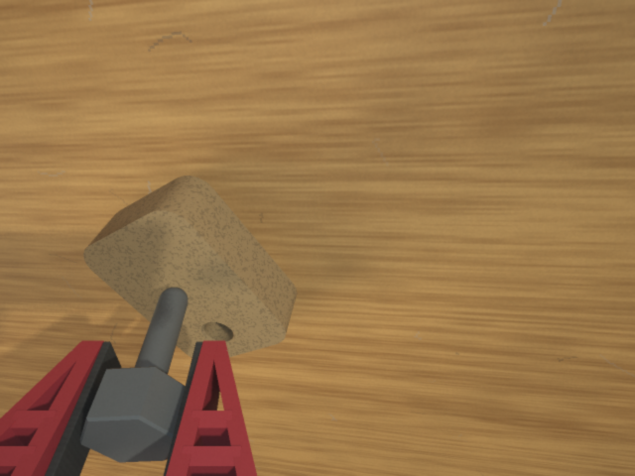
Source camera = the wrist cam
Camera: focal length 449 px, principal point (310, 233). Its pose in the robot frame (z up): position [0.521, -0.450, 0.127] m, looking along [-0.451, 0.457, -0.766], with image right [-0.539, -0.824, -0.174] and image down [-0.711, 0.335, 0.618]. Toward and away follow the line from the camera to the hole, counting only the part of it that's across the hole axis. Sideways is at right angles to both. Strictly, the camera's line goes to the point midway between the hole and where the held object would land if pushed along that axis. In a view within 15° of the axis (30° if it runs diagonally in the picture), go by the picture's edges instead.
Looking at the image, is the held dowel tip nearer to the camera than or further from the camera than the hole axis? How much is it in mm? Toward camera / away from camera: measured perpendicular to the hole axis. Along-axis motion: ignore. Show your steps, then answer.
Tip at (176, 291), hole at (218, 333)
Gap along the axis ≈ 2.9 mm
Pushed straight in, it lands at (181, 283)
Its miss has a component of 31.1 px nearer to the camera
Scale that way ≈ 2.13 px/mm
Offset = 31.1 / 2.13 = 14.6 mm
Final answer: nearer, 14.6 mm
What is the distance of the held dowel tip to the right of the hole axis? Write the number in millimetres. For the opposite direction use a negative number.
-15.7
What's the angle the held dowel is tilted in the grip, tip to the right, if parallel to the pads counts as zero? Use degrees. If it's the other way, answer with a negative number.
0
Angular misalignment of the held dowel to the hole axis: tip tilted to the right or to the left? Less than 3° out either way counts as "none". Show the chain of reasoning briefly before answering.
Tip at (176, 291)
30 mm back along its center line: (144, 391)
If it were straight, that would be at (121, 389)
The difference has a component of 22.1 px to the right
At about 4.69 px/mm, that's 22.1 / 4.69 = 4.7 mm
Its rear end leans asin(4.7 / 30) = 9° that way, so its tip points to the left
Final answer: left
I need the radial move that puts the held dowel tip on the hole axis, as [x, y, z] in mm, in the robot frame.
[-21.0, 4.3, 0.0]
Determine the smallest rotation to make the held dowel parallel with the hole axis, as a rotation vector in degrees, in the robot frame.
[-8, 5, 0]
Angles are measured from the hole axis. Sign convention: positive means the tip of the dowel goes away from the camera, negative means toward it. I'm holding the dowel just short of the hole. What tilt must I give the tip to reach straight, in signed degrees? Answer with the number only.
-4
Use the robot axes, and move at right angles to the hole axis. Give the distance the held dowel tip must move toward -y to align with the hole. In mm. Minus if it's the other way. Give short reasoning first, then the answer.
Move to the right ≈ 15.7 mm, along [-0.85, -0.52, 0.00]
Move further from the camera ≈ 14.6 mm, along [-0.52, 0.85, 0.00]
y: 15.7 × -0.52 + 14.6 × 0.85 = 4.2 mm
Final answer: -4.2
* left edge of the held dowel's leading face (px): (170, 289)
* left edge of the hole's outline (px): (204, 327)
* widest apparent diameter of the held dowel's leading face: 13 px
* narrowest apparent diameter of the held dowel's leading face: 9 px
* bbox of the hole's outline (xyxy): [203, 323, 232, 343]
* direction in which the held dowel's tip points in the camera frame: [0.00, -0.63, 0.78]
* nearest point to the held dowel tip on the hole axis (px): (214, 341)
